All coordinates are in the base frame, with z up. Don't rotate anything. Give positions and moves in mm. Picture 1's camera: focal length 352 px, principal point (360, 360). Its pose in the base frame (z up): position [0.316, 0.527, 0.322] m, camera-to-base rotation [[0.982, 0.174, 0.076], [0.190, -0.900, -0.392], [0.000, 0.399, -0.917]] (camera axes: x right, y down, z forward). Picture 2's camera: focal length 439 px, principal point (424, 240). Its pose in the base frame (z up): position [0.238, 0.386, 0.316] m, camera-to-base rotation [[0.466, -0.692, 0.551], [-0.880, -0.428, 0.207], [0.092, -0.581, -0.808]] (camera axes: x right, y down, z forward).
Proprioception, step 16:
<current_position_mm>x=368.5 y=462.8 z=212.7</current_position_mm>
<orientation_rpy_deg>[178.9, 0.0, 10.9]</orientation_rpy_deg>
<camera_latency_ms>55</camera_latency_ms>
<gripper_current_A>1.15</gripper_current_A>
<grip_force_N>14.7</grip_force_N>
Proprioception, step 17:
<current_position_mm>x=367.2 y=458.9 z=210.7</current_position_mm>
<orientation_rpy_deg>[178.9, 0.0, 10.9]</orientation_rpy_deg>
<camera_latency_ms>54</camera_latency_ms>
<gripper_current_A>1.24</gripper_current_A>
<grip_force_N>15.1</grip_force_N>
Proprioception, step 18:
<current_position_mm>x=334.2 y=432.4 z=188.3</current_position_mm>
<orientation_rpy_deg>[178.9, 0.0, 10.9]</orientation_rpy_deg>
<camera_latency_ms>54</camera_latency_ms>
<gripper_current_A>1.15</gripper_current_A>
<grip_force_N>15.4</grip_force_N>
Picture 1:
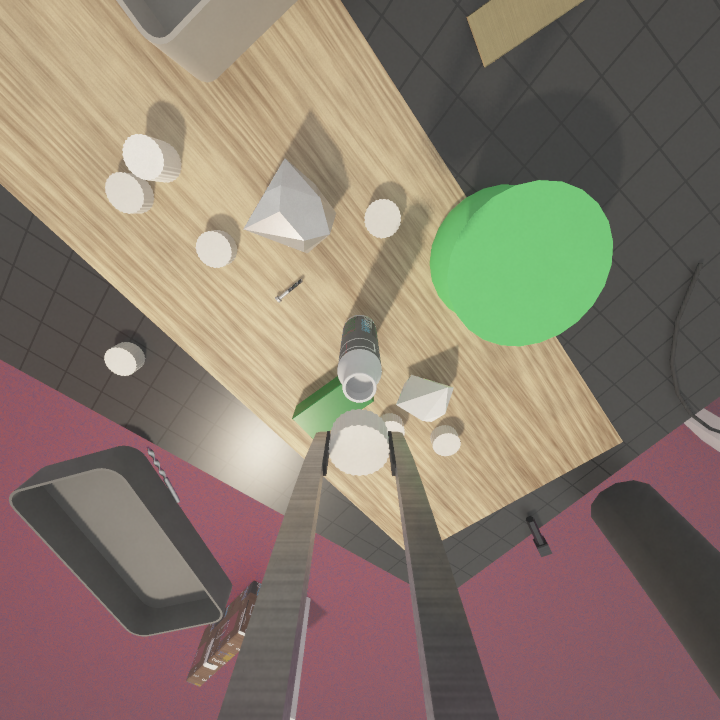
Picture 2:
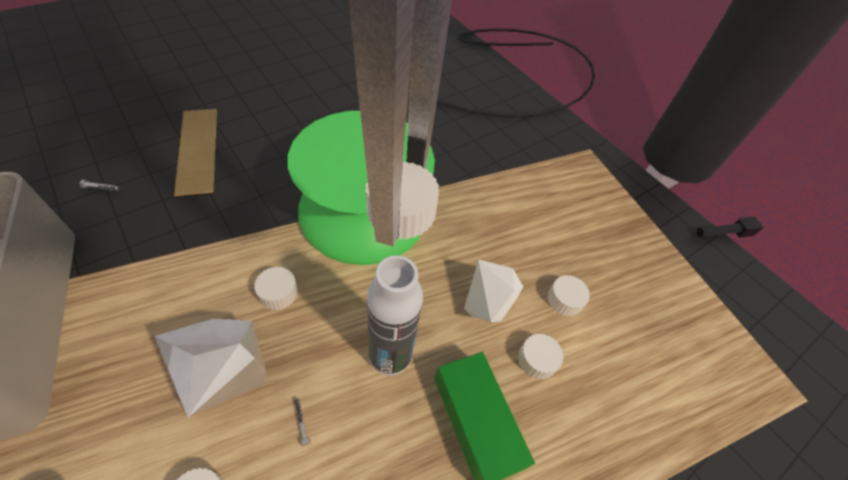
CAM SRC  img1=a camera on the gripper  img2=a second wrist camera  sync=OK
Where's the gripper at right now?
x=334.2 y=432.4 z=188.3
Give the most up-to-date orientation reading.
[178.9, 0.0, 10.9]
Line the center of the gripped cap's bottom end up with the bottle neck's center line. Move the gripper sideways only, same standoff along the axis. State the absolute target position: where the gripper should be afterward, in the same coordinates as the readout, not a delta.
x=334.2 y=432.1 z=188.3
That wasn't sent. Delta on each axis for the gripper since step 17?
x=-33.0 y=-26.5 z=-22.4
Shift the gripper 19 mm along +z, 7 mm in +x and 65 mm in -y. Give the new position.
x=341.2 y=367.4 z=207.3
